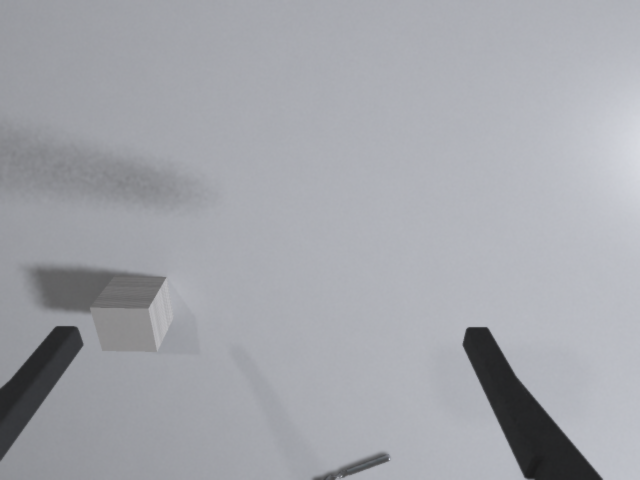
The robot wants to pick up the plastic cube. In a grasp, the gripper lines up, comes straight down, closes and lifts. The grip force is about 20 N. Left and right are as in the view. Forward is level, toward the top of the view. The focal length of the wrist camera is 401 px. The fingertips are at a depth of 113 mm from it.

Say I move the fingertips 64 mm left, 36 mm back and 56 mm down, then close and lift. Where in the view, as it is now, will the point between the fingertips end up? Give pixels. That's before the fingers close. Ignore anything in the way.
(146, 312)

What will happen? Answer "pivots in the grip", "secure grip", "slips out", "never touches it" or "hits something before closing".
secure grip
